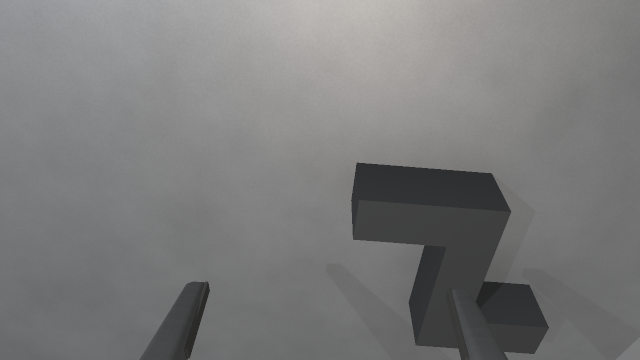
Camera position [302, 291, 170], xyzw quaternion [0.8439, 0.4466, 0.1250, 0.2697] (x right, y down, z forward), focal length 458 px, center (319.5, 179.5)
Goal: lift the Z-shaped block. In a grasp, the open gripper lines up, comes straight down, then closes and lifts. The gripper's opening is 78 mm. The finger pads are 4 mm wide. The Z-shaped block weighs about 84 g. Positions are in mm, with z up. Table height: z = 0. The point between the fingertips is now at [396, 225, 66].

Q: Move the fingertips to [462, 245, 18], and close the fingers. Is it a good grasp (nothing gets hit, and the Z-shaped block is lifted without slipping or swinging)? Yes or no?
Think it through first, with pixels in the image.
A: Open fingertips: [360, 274] and [529, 278]
Their height above the table: 18 mm
Way in: clear.
The fingers overlap it by 9 mm from their tips.
Width at the pads: 20 mm
Once gripped, the pads press on it head-on.
Weight: about 84 g
Center of mass: [451, 264], 3 mm horizontally from the middle of where it's gripped
The pads can hold that.
Answer: Yes
